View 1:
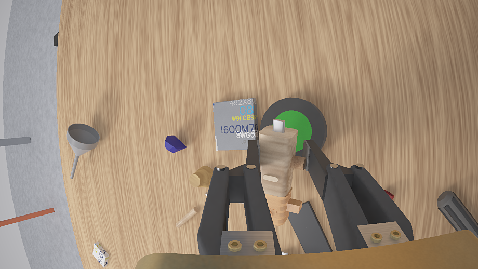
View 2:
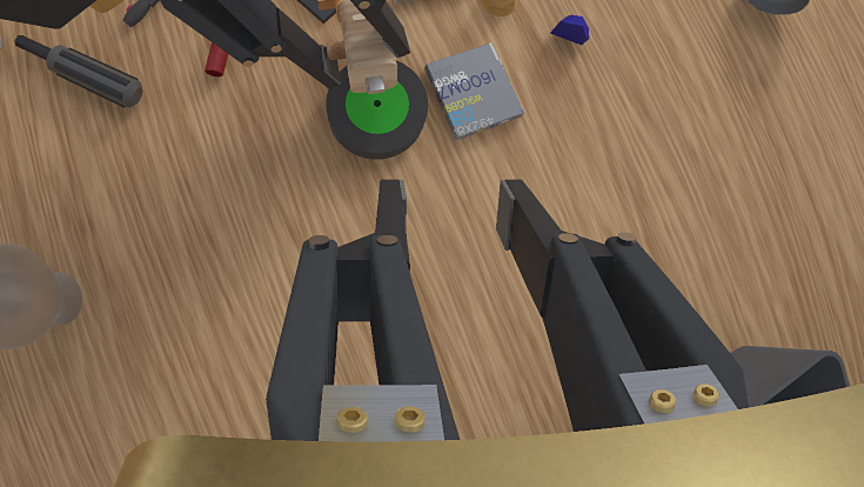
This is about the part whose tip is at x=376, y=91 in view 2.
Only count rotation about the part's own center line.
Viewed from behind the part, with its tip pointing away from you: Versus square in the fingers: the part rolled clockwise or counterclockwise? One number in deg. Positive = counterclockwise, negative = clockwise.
27
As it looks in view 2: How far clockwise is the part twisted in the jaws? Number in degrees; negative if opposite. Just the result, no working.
27
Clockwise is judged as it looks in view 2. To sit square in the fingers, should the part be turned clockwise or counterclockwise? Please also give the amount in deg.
27 deg counterclockwise
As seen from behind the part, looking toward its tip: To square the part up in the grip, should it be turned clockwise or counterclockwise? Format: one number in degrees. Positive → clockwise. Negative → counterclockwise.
27
